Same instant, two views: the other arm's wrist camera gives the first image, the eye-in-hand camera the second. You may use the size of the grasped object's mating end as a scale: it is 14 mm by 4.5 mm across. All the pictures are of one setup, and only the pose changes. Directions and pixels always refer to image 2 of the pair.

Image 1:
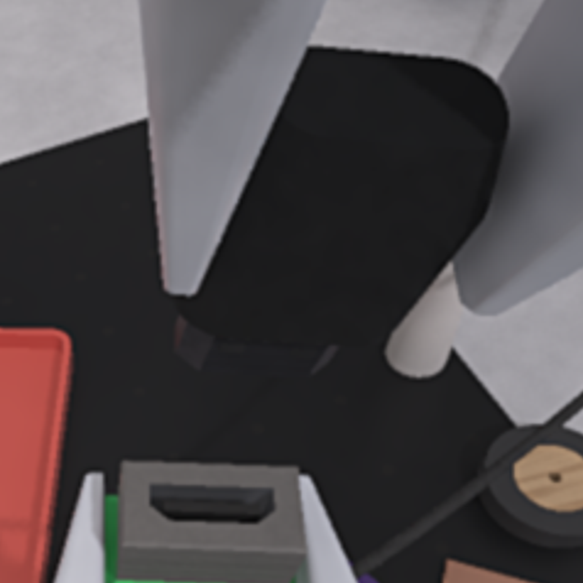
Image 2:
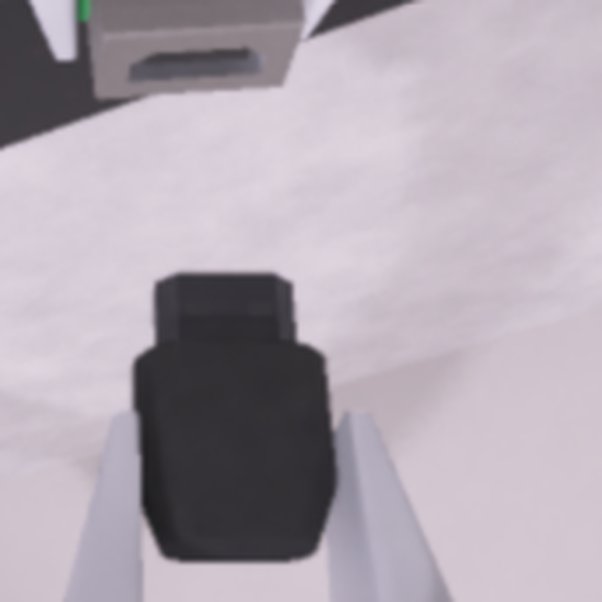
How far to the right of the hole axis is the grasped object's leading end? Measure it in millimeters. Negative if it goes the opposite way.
-0.4
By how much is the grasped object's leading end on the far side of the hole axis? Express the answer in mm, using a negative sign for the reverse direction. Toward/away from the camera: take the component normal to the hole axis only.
2.4
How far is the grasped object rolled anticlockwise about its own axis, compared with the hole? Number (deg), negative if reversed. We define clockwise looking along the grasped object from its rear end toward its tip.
1.2
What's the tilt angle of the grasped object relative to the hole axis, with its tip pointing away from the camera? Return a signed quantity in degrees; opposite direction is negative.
7.3
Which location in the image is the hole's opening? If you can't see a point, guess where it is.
(197, 64)
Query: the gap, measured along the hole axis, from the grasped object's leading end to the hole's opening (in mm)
23.8

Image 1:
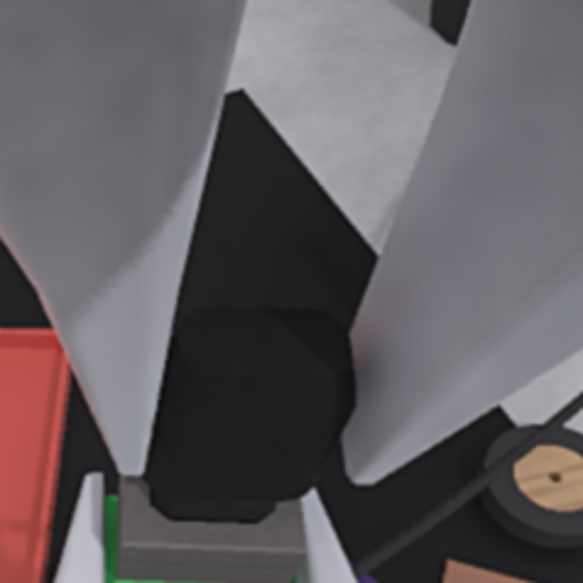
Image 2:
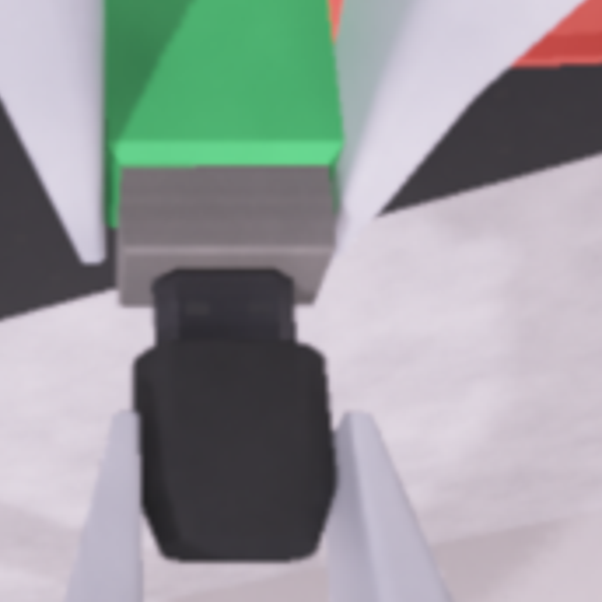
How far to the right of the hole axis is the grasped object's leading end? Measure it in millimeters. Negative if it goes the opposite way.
0.0
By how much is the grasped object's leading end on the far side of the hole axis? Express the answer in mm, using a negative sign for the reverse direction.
0.0
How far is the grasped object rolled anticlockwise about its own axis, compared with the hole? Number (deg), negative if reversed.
0.0
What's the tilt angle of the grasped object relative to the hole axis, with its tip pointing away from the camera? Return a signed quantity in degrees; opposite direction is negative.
0.0
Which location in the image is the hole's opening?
(222, 281)
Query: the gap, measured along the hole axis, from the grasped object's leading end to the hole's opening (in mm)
0.2
